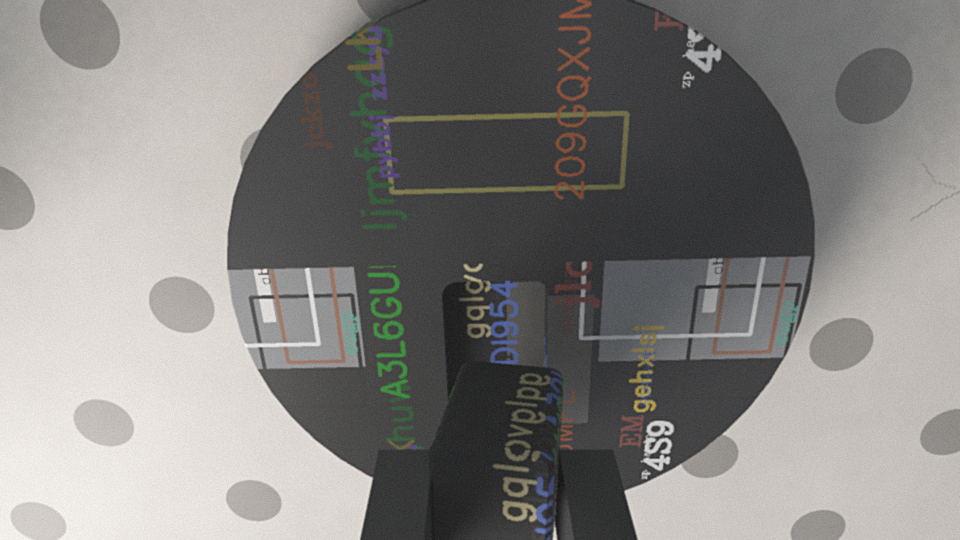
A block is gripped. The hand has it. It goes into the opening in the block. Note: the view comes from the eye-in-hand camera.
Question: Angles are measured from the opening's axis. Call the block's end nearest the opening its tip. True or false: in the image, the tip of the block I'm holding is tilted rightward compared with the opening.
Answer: True
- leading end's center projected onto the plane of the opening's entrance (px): (508, 401)
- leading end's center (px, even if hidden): (510, 435)

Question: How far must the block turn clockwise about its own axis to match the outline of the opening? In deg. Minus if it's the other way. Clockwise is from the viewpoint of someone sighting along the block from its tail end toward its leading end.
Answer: -1.5

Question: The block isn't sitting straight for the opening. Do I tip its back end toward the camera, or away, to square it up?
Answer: Away

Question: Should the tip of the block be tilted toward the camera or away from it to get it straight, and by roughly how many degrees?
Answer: Toward the camera, 4.4°
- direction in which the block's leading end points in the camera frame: [0.17, -0.37, 0.91]
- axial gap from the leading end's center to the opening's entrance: 12.6 mm

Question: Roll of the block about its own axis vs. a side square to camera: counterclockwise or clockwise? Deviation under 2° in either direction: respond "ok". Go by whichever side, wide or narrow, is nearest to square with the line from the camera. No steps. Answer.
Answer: counterclockwise

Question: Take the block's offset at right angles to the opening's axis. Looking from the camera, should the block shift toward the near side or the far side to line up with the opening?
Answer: Near side

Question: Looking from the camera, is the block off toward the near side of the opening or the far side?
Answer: Far side
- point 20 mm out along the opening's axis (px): (498, 408)
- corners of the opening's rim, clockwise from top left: (441, 282), (548, 279), (545, 422), (449, 424)
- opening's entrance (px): (496, 355)
